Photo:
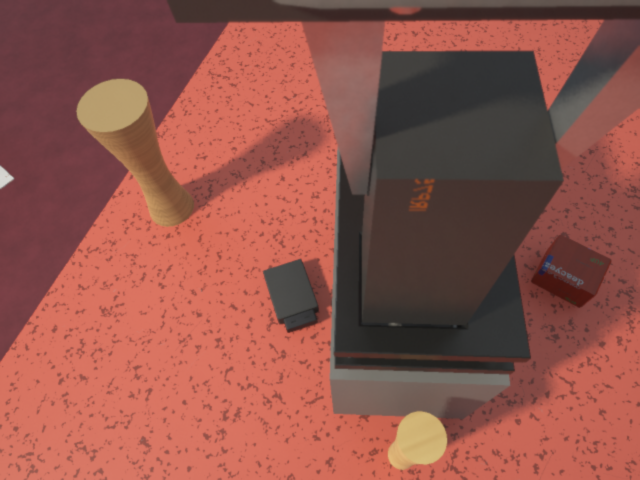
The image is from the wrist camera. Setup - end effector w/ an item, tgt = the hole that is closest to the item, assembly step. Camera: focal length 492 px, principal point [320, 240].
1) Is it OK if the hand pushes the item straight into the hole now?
Yes. It's lined up and straight, so guide it straight in.

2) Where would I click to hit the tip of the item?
[411, 276]

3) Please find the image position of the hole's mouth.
[410, 277]

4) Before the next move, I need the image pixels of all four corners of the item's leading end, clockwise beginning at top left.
[362, 232], [456, 234], [465, 325], [361, 322]

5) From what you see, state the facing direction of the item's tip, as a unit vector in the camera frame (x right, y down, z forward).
[0.04, 0.47, 0.88]

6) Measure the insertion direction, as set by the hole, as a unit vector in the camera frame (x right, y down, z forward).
[0.04, 0.47, 0.88]

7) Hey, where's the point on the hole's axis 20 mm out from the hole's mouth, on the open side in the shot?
[418, 253]

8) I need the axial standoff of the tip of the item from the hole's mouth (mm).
1.2 mm

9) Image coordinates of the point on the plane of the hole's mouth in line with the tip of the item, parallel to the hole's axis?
[410, 277]
